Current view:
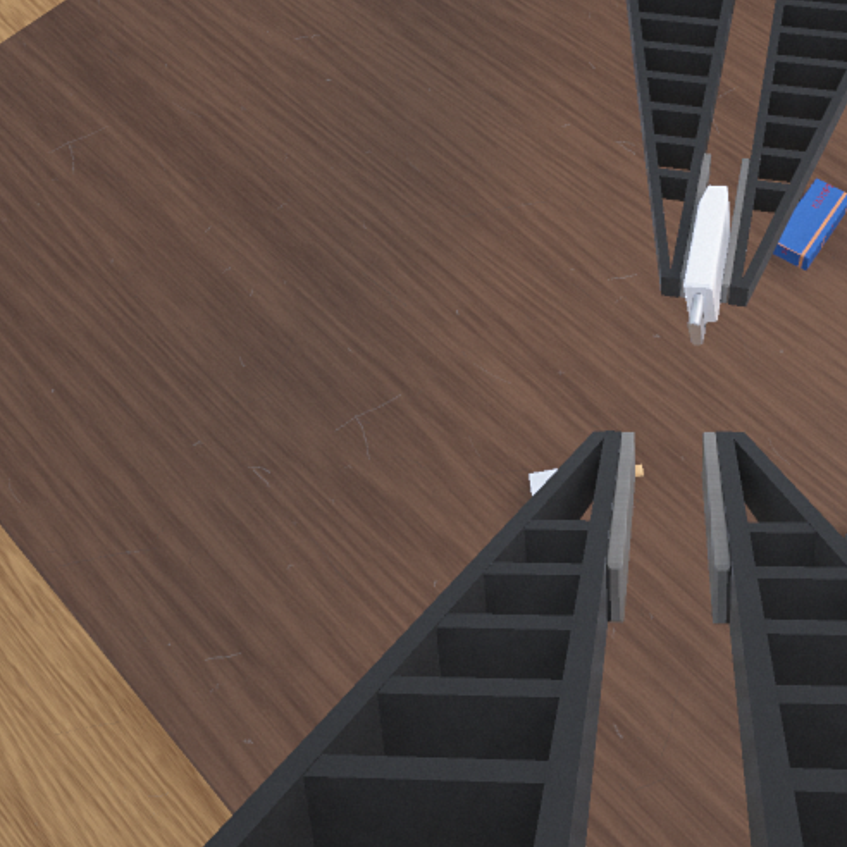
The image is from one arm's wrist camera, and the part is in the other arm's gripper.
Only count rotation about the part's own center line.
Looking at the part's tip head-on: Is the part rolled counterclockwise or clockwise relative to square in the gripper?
Counterclockwise
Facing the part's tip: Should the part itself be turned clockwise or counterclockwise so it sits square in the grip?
Clockwise
